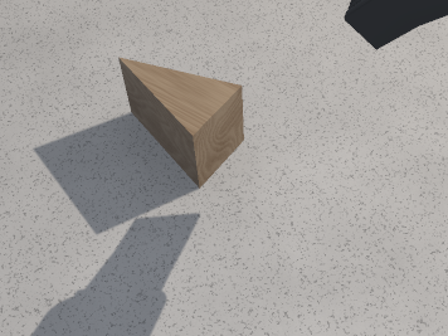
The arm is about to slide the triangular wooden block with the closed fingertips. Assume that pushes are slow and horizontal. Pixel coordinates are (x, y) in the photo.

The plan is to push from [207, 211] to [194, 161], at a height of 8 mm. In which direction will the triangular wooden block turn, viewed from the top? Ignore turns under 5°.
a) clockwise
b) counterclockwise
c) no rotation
c

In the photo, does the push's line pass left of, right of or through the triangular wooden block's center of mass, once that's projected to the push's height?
Through it
